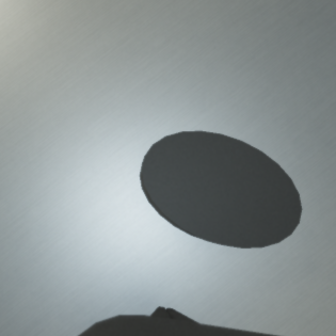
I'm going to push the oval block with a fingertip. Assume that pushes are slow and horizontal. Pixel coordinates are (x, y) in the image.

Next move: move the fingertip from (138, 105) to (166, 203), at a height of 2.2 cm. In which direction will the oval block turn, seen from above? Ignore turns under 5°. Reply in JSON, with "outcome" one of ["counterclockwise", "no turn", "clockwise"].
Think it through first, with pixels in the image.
In the image, it goes mostly down.
The center of mass is at (215, 191). Projected to the push's height, it's at (219, 190).
The push's line passes left of the center of mass.
Pushing down, left of the center of mass, turns it counterclockwise.
Answer: {"outcome": "counterclockwise"}
